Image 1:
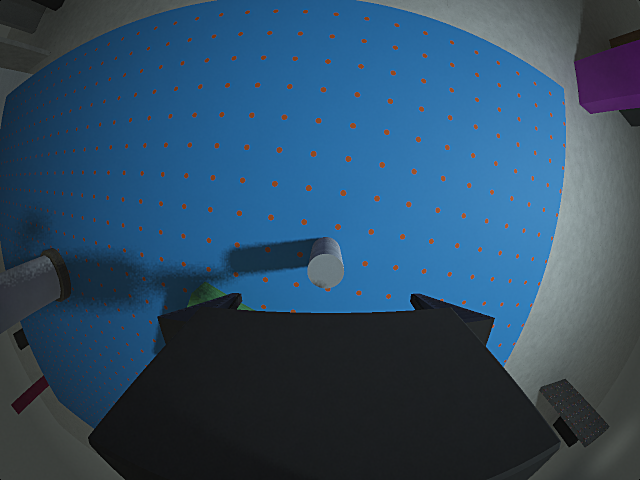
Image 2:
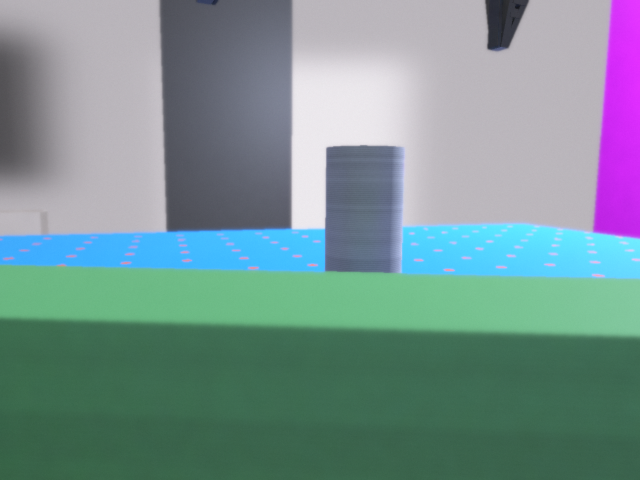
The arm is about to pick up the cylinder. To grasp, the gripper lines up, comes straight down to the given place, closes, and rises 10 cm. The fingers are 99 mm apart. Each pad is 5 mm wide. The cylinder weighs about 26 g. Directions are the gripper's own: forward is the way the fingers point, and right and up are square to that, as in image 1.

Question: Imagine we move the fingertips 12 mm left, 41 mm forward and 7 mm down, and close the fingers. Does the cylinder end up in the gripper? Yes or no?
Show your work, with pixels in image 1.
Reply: Open fingertips: (245, 281) and (377, 282)
Their height above the table: 50 mm
Way in: clear.
The fingers overlap it by 4 mm from their tips.
They only catch its edge, so the first finger pushes it aside.
Answer: No
